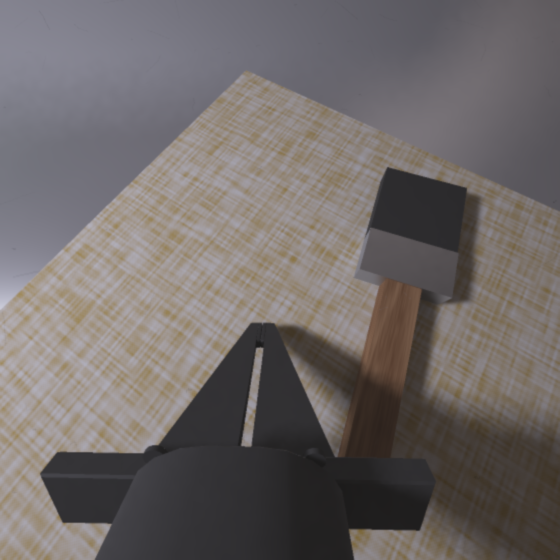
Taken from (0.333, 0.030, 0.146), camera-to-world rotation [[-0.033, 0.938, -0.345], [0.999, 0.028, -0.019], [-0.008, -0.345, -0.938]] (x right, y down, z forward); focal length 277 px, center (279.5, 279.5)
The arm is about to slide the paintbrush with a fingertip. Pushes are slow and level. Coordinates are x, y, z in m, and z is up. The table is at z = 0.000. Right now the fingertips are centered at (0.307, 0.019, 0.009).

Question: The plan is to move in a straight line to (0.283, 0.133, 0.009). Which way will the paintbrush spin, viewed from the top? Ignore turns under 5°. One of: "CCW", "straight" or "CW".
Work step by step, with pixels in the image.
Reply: The push goes from (262, 325) to (484, 286).
In the image, it goes mostly right.
The center of mass is at (401, 280).
The push's line passes below the center of mass.
Pushing right, below the center of mass, turns it counterclockwise.
Answer: CCW

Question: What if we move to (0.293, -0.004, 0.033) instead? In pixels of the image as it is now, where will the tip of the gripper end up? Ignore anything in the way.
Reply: (208, 280)
